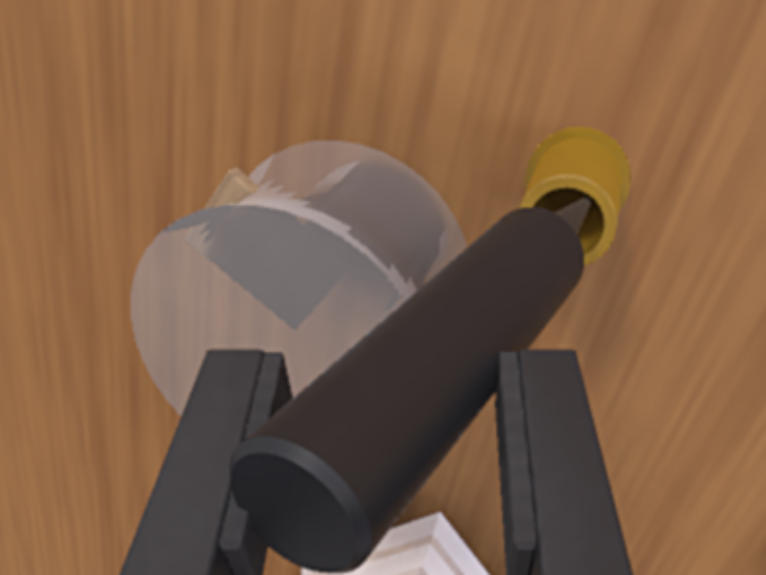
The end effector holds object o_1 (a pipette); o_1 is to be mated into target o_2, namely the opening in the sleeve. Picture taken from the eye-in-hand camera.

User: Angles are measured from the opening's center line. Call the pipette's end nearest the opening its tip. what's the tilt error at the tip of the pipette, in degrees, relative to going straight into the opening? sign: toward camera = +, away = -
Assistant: +2°

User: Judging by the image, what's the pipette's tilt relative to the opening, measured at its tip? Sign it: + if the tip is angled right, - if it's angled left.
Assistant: 13°

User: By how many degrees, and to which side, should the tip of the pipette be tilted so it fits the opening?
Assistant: 13° to the left

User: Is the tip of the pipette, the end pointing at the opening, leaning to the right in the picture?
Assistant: Yes

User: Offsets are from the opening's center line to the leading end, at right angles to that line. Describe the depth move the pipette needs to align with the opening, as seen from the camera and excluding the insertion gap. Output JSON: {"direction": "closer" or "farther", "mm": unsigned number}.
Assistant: {"direction": "farther", "mm": 6.7}

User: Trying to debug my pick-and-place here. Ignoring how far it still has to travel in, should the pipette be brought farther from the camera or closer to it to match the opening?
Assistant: Farther

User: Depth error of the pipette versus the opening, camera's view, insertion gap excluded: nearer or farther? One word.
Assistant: nearer

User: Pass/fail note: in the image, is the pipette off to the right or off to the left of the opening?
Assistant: Off to the right

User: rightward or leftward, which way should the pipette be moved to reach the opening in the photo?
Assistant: leftward

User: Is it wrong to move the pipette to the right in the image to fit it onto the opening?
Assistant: Yes
